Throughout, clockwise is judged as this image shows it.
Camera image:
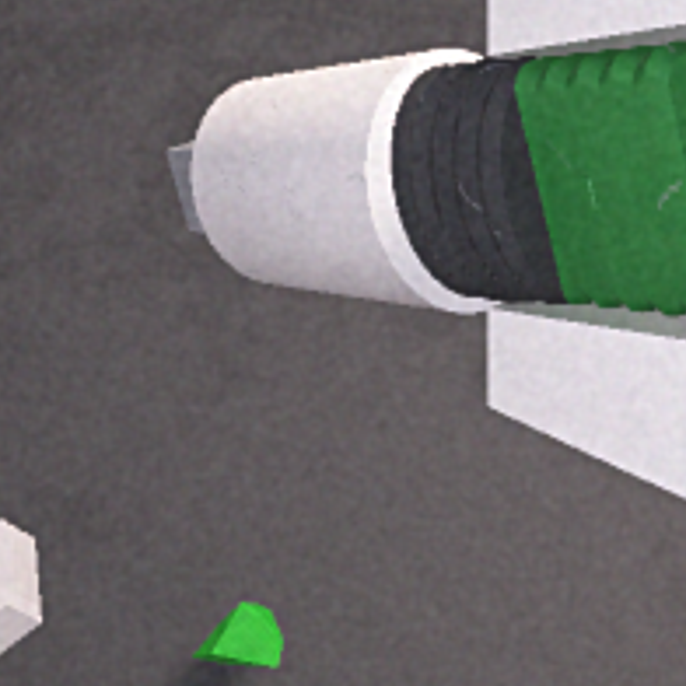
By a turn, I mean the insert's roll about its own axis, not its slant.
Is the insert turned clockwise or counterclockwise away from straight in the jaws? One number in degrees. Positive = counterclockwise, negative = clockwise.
18
